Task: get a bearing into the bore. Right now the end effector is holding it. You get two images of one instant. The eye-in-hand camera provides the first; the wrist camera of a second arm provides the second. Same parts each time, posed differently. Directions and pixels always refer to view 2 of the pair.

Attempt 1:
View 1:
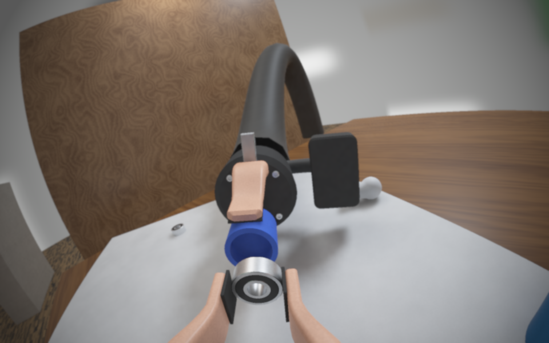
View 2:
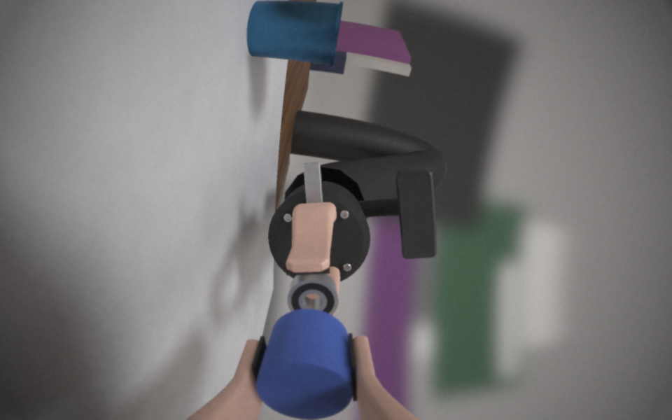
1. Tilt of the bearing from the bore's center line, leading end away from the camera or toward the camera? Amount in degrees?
1° toward

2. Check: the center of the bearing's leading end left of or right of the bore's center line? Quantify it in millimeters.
0.5 mm left

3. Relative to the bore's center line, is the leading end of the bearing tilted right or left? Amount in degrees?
3° right

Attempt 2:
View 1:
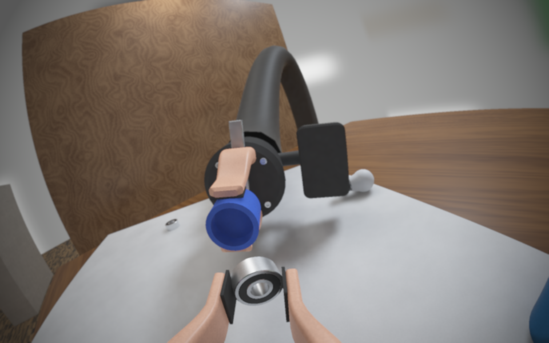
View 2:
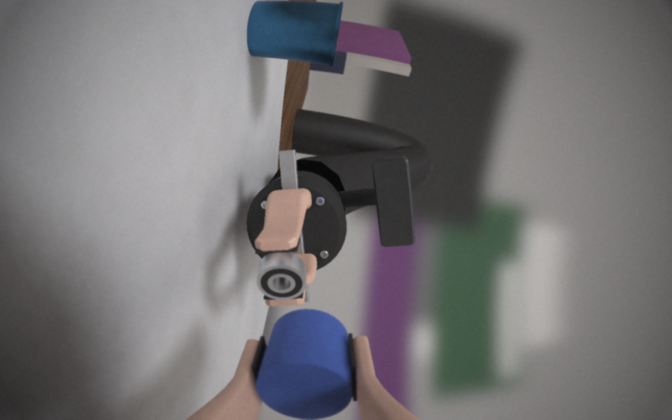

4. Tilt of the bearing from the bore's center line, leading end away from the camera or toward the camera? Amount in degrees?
16° away

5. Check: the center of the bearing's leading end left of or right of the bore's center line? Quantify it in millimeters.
14.4 mm left

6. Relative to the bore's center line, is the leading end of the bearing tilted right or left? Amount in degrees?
10° right

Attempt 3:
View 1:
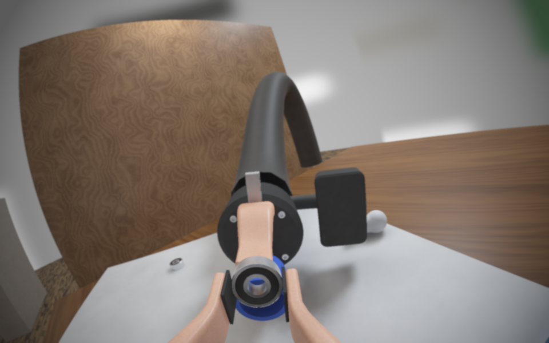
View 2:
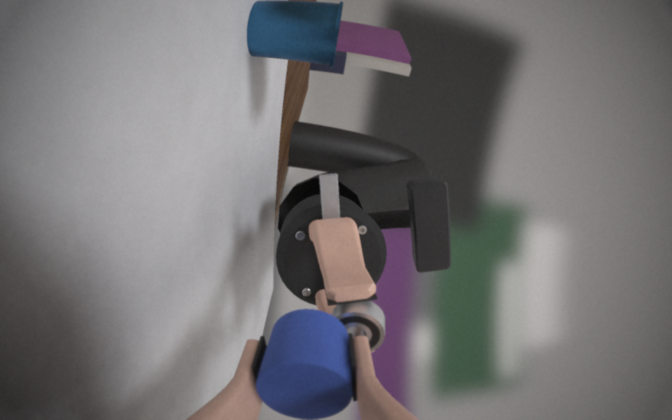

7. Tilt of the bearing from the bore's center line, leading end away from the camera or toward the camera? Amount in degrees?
3° away

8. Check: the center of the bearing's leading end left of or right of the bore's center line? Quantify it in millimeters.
15.4 mm right

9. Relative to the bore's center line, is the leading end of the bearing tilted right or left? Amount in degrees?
9° left

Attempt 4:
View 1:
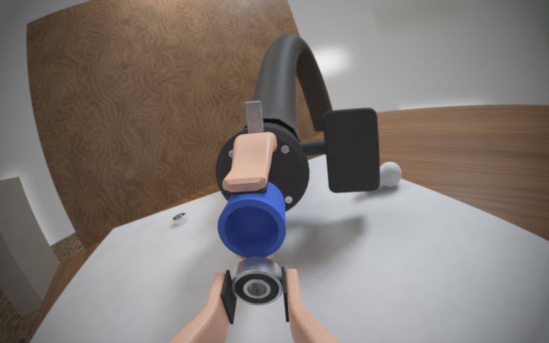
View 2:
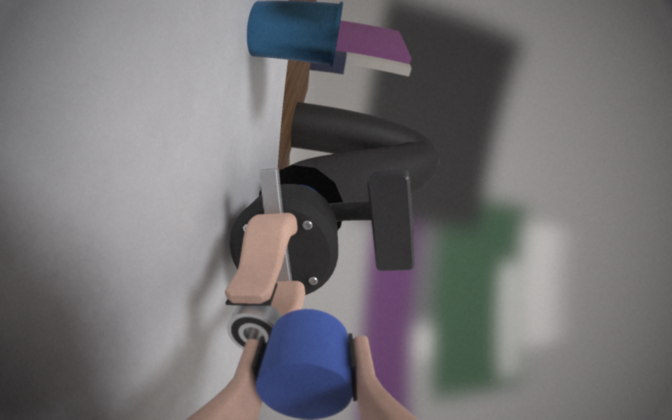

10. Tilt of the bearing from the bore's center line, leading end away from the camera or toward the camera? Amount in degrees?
3° away

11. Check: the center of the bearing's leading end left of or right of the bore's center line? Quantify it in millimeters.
19.1 mm left

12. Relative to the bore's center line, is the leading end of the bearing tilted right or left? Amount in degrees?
1° right

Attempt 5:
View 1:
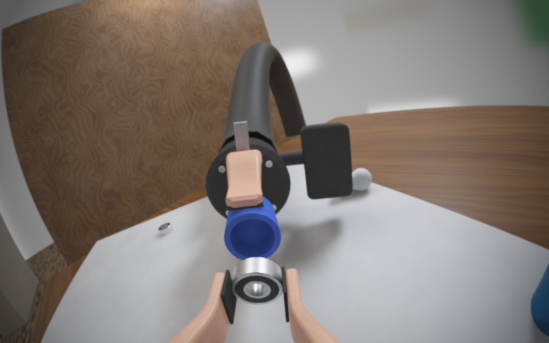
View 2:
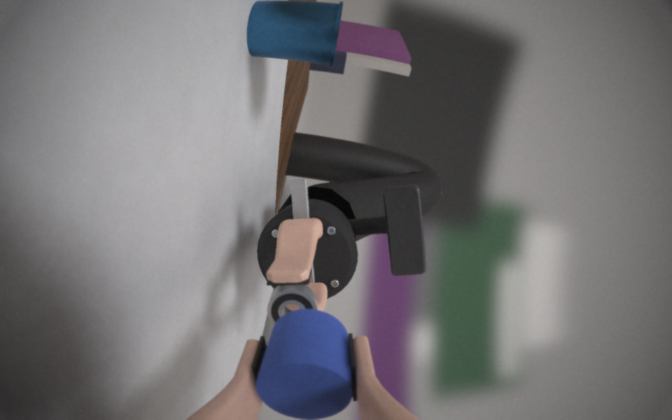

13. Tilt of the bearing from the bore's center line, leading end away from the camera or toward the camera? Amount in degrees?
6° toward

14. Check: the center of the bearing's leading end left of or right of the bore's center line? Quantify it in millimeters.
7.8 mm left

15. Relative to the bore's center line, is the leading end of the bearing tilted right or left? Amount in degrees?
3° right

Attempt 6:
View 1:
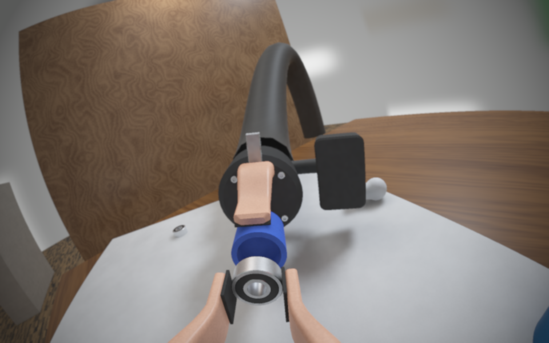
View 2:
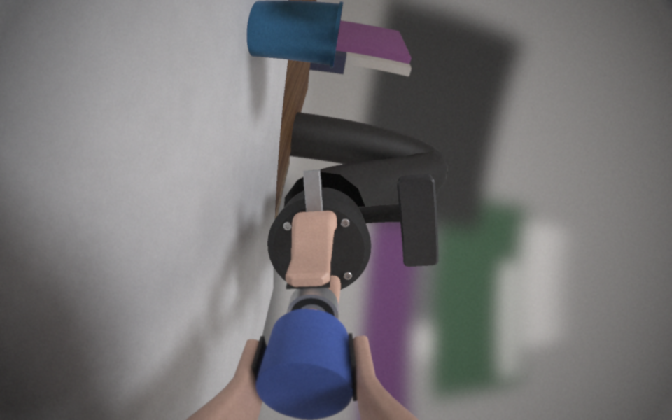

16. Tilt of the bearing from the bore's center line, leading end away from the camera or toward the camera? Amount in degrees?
0°

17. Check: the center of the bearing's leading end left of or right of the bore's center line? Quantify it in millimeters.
0.0 mm

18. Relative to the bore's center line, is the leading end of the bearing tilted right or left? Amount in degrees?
0°
